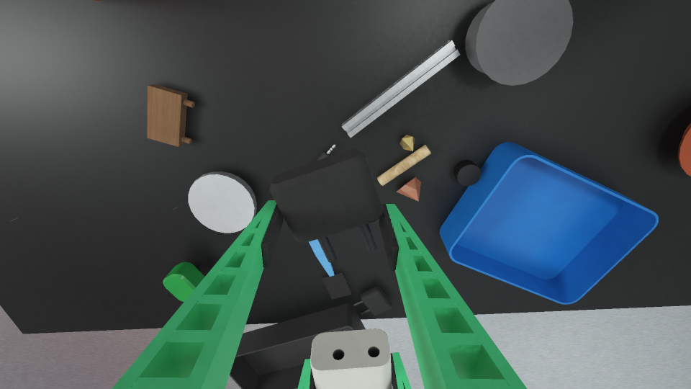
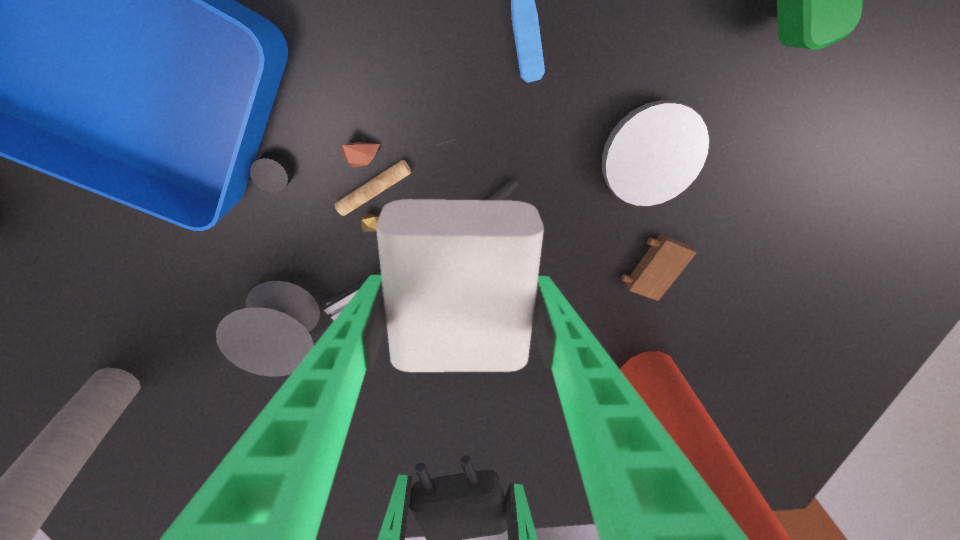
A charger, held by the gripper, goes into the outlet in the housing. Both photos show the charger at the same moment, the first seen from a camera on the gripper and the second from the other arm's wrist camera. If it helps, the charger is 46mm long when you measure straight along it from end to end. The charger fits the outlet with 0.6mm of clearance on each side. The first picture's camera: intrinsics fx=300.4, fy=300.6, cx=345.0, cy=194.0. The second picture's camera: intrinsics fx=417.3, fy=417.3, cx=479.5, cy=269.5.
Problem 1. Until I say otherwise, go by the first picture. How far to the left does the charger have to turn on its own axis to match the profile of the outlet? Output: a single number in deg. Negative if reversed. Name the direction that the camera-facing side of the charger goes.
1
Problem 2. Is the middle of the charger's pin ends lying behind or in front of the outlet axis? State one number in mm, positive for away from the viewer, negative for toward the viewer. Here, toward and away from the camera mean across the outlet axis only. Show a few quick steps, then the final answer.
The first picture: tip at (352, 254), outlet at (356, 353)
The second picture: tip at (442, 463), outlet at (449, 352)
Let g be the gap along the axis, d the offset away from the first picture's camera, and s the offset to the right in the first picture
s ≈ 3.7 mm
In the first picture it looks 39.7 mm out along the axis: 0.58 g + 0.81 d - 0.01 s = 39.7
In the second picture it looks 43.6 mm out along the axis: 0.74 g - 0.67 d - 0.05 s = 43.6
Solving: g = 62.8 mm, d = 4.1 mm
Answer: 4.1
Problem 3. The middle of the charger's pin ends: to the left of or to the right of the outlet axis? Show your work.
Tip at (352, 254), outlet at (356, 353)
Gap along the axis ≈ 62.7 mm
Pushed straight in, it lands at (362, 345)
Its miss has a component of 6.7 px to the right
Scale that way ≈ 1.84 px/mm
Offset = 6.7 / 1.84 = 3.6 mm
Answer: Right
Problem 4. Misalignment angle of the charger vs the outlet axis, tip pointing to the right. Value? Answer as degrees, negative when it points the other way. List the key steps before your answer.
Tip at (352, 254)
30 mm back along its center line: (329, 199)
If it were straight, that would be at (346, 196)
The difference has a component of 17.4 px to the left
At about 2.43 px/mm, that's 17.4 / 2.43 = 7.2 mm
Its tail end leans asin(7.2 / 30) = 14° that way, so its tip points to the right
Answer: 14
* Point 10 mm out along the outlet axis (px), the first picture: (354, 340)
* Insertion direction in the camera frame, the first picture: [0.09, 0.89, 0.45]
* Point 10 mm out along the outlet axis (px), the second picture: (449, 375)
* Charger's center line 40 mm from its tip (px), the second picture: (464, 517)
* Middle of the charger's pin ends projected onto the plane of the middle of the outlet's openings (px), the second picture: (439, 344)
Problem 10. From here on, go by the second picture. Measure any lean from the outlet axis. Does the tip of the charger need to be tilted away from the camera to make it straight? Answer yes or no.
no
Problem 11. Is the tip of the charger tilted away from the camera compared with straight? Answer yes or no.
yes
